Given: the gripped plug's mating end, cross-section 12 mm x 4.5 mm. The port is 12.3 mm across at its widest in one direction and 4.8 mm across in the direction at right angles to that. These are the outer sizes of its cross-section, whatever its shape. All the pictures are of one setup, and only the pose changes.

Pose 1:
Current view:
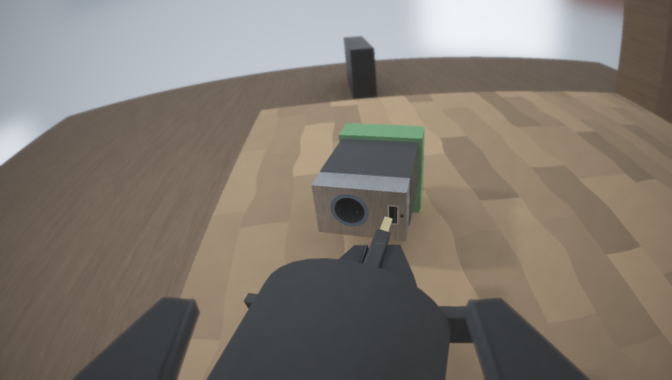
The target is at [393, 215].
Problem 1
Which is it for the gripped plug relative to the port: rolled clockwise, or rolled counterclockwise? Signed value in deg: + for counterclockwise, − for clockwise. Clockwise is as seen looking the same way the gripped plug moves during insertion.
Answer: -12

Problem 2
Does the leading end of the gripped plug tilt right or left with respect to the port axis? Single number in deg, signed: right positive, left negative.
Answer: 2

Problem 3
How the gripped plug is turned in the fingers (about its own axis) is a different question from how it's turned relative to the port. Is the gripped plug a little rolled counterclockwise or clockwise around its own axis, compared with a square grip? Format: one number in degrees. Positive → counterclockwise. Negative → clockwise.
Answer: -21

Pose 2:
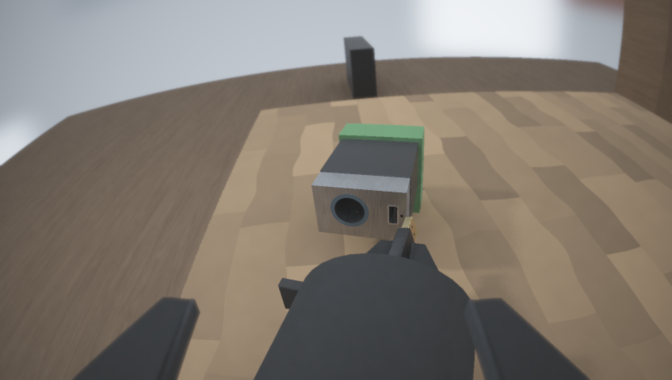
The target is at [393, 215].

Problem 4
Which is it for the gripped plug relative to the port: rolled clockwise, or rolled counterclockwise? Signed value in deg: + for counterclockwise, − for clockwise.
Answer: 16

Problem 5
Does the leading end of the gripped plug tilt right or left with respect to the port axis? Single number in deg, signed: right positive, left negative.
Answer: 5

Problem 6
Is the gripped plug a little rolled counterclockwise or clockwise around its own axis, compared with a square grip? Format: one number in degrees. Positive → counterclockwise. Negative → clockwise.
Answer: 16

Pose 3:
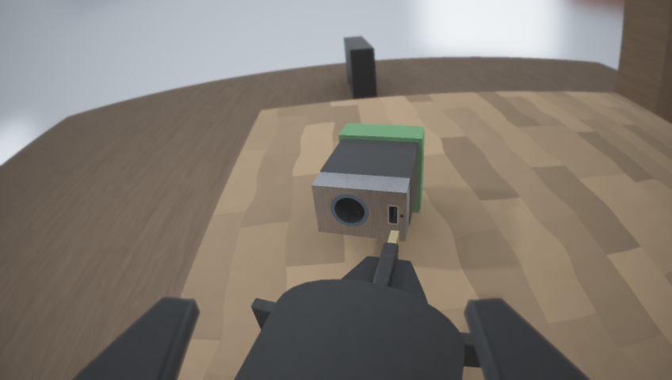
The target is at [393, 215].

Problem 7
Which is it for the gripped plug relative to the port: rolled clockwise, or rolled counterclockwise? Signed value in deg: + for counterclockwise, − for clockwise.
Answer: 0

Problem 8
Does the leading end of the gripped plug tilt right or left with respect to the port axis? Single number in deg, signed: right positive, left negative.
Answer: 0

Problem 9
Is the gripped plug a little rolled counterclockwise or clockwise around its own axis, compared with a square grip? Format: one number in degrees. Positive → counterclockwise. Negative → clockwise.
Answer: 0
